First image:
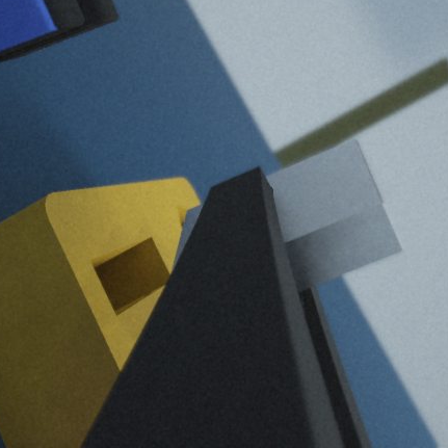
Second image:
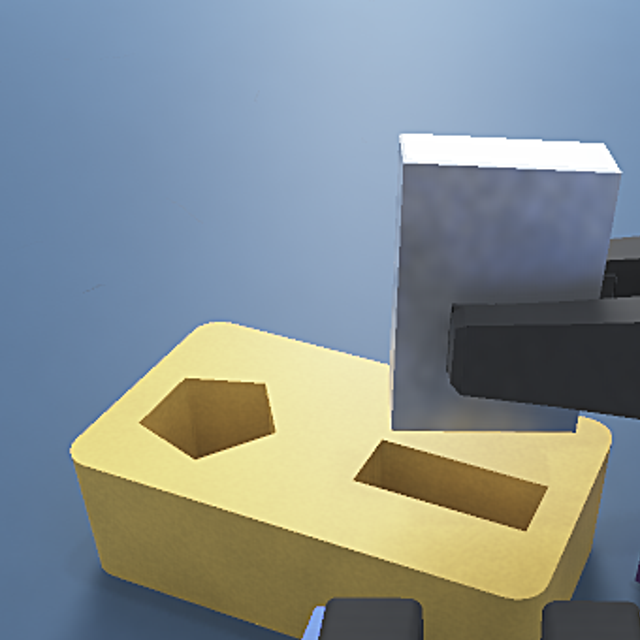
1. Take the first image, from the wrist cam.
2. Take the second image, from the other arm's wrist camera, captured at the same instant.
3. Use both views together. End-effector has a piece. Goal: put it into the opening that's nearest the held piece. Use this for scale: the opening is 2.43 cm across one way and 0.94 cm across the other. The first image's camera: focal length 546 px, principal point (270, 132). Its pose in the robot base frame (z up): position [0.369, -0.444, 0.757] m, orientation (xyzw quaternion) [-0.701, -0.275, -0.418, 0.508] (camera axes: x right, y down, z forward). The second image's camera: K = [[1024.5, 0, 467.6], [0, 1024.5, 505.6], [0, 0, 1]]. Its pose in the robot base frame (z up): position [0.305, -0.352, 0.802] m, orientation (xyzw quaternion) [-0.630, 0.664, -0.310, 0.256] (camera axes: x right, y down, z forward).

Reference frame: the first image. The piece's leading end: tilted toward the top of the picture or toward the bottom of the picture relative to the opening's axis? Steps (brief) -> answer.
Leading end at (188, 266)
30 mm back along its center line: (355, 197)
If it were straight, that would be at (347, 181)
The difference has a component of 17.8 px toward the bottom of the picture
At about 6.37 px/mm, that's 17.8 / 6.37 = 2.8 mm
Its tail end leans asin(2.8 / 30) = 5° that way, so its leading end points toward the top of the picture
Answer: up
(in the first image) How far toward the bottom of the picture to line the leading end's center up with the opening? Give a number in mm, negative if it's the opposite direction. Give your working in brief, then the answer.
Leading end at (188, 266), opening at (136, 271)
Gap along the axis ≈ 9.8 mm
Pushed straight in, it lands at (139, 292)
Its miss has a component of 20.1 px toward the bottom of the picture
Scale that way ≈ 5.88 px/mm
Offset = 20.1 / 5.88 = 3.4 mm
Answer: -3.4
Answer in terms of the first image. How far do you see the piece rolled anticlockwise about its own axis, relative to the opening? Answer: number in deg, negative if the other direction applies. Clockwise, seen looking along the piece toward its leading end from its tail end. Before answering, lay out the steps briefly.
Across its leading end, its midline runs from (176, 246) to (200, 285)
Matched to the opening, that would run from (179, 242) to (197, 290)
So it's rolled about 26° anticlockwise
Answer: 26
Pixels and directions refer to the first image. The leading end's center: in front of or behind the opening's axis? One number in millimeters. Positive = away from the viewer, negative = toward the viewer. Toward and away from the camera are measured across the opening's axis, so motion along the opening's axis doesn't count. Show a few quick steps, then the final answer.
The first image: leading end at (188, 266), opening at (136, 271)
The second image: leading end at (480, 415), opening at (450, 483)
Let g be the gap along the axis, d the offset away from the first image's camera, and s the offset downward in the first image
s ≈ 3.4 mm
In the first image it looks 7.7 mm out along the axis: 0.9 g + 0.44 d - 0.01 s = 7.7
In the second image it looks 3.3 mm across the axis (right is positive): -0.94 d + 0.34 s = 3.3
Solving: g = 9.7 mm, d = -2.3 mm
Answer: -2.3
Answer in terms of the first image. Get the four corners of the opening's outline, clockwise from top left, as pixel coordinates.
(89, 259), (151, 236), (172, 280), (116, 316)
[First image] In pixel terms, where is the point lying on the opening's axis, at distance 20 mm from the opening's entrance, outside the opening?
(234, 217)
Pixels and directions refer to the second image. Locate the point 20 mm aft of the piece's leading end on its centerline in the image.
(496, 270)
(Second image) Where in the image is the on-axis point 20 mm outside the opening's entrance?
(457, 358)
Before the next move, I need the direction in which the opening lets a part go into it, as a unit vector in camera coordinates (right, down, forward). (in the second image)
[-0.05, 0.73, 0.68]
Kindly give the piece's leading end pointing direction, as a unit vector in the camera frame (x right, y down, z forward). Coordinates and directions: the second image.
[-0.08, 0.79, 0.61]
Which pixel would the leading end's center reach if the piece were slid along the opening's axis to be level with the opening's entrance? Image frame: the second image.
(476, 472)
